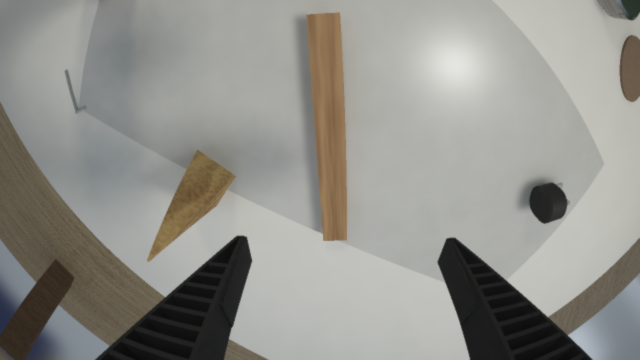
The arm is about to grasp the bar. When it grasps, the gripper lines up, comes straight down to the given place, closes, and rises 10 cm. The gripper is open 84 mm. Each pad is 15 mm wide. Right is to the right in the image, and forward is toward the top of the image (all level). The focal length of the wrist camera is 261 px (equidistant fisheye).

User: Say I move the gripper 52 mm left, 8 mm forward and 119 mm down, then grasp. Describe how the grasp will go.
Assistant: A finger hits the bar on the way in.

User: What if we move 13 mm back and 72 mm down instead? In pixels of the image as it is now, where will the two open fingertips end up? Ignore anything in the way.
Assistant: (279, 188) and (401, 190)

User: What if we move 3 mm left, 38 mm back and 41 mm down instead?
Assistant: (270, 248) and (400, 250)
